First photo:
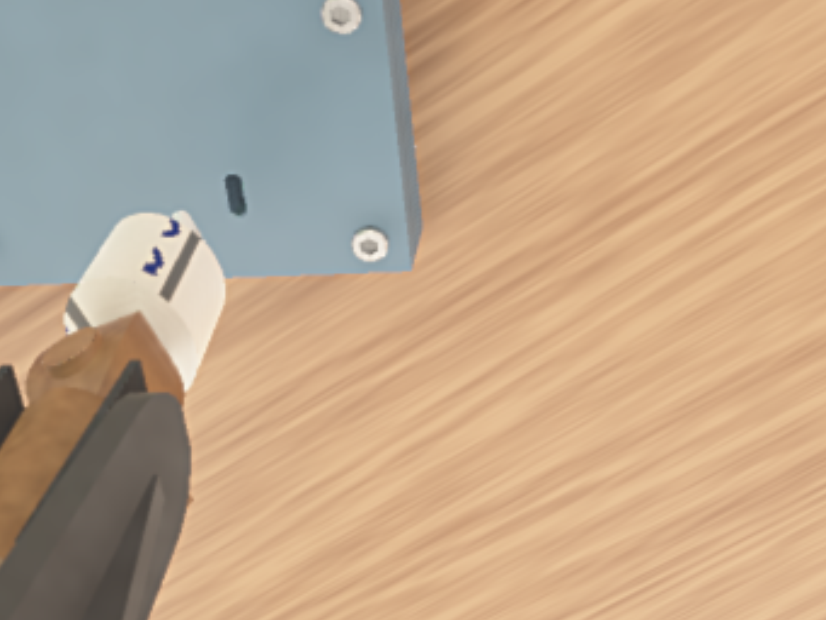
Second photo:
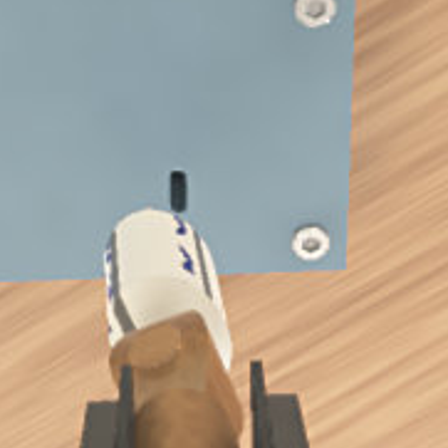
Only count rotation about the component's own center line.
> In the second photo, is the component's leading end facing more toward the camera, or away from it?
Away

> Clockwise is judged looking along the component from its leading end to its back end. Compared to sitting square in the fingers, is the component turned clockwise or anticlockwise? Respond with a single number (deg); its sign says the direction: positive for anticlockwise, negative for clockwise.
-18

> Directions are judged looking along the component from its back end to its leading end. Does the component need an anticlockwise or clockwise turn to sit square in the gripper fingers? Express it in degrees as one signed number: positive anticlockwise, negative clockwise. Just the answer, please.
-18

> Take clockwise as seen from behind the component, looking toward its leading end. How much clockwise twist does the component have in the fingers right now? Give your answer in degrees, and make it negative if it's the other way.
-18
